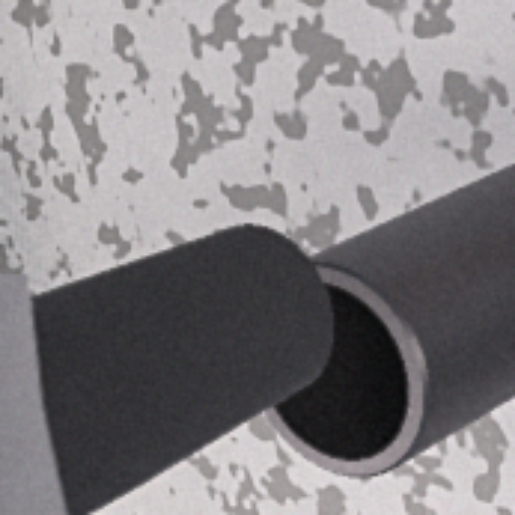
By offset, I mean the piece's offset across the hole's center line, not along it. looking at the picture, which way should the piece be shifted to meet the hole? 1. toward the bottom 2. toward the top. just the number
1
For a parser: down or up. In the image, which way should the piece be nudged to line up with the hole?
down
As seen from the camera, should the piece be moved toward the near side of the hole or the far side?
far
